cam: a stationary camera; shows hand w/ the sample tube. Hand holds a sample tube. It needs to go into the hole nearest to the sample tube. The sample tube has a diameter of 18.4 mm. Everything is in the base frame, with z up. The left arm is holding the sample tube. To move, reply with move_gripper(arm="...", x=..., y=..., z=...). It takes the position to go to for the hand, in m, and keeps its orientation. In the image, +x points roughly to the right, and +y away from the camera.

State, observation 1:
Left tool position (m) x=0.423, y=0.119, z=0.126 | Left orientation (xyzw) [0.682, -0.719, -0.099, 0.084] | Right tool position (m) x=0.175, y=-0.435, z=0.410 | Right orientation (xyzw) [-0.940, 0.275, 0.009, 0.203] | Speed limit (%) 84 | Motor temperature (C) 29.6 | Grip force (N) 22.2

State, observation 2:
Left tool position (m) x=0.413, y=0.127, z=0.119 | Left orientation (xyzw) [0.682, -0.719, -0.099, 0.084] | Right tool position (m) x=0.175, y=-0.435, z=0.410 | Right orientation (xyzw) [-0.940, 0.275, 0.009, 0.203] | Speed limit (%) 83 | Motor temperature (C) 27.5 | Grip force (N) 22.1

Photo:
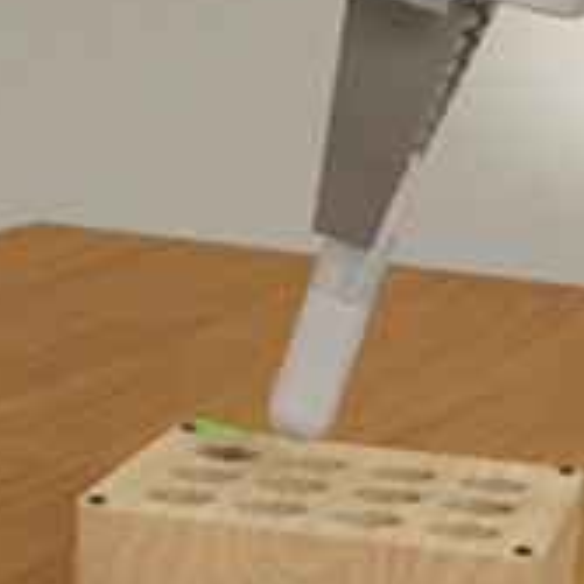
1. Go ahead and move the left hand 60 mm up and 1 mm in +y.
move_gripper(arm="left", x=0.413, y=0.128, z=0.179)
